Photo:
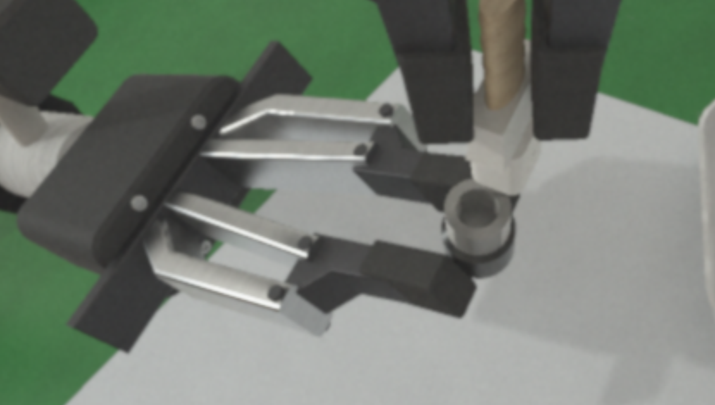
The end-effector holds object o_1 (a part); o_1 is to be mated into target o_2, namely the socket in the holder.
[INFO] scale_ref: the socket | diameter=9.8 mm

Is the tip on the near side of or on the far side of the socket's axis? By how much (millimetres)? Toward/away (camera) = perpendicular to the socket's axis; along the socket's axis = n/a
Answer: 6.5 mm to the far side

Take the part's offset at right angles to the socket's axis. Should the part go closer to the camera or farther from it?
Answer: Closer

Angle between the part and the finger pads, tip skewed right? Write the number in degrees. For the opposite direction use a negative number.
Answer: 0

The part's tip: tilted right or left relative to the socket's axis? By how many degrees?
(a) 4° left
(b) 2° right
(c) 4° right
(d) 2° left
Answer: b

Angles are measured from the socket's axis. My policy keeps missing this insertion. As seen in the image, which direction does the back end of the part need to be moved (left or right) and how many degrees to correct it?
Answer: Right, 2 degrees

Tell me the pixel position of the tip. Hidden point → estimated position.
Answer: [507, 180]

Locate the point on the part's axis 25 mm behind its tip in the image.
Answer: [505, 120]

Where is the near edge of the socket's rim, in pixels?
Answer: [477, 228]

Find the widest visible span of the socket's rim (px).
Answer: 44

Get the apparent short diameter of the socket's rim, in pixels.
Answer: 40

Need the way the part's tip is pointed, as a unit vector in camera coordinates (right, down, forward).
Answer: [0.03, 0.43, 0.90]

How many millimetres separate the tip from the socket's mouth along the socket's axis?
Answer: 0.9 mm

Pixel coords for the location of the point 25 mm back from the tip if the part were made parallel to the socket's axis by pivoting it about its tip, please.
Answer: [510, 121]

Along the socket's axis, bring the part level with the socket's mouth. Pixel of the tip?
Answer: [507, 182]
